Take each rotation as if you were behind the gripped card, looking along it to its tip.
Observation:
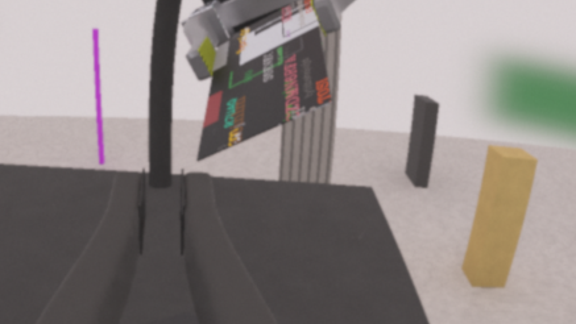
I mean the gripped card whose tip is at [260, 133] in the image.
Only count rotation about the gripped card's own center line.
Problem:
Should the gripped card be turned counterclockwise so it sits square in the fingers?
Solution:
Yes
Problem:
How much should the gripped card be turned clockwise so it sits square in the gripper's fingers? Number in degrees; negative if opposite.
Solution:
-6.8
